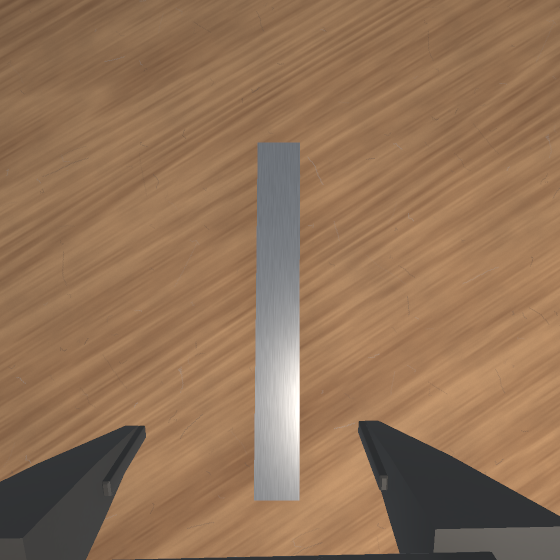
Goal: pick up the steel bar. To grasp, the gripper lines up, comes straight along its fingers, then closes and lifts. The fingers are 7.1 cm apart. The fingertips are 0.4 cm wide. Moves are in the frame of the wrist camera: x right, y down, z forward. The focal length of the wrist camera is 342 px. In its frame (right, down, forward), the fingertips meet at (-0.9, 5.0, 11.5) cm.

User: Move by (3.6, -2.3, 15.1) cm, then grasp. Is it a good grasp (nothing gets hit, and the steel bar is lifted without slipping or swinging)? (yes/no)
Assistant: no

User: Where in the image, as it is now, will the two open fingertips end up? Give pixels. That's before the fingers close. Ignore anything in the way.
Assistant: (269, 315) and (360, 313)

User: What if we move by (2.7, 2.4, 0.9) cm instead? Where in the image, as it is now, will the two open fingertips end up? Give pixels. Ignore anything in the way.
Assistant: (231, 487) and (427, 482)

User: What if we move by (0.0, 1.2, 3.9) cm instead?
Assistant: (180, 418) and (338, 415)
